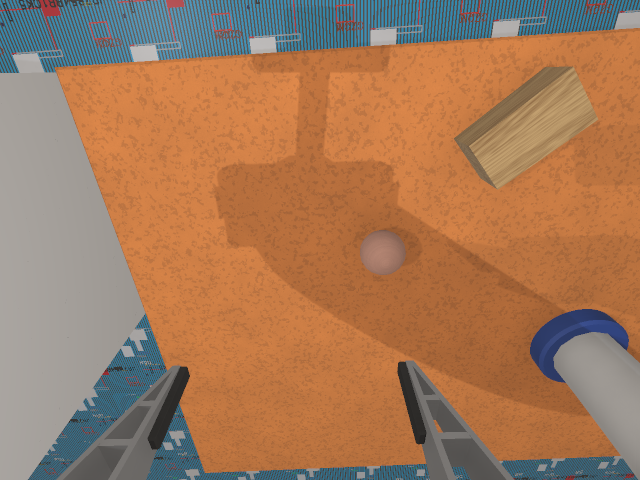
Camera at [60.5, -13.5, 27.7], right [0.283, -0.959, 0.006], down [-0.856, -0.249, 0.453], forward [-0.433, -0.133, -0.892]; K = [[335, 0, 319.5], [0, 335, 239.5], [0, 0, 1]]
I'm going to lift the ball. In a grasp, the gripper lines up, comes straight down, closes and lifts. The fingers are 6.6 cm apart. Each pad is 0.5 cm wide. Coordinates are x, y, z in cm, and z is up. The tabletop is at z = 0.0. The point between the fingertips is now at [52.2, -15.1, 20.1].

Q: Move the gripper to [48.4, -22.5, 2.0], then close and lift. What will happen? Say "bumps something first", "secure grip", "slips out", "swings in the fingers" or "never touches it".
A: secure grip

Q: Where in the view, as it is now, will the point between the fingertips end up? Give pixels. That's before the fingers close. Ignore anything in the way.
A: [378, 250]

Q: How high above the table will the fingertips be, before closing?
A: 2.0 cm

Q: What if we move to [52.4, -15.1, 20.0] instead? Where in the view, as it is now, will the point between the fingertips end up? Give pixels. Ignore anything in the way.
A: [294, 361]

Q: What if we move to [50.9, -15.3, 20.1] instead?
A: [290, 395]
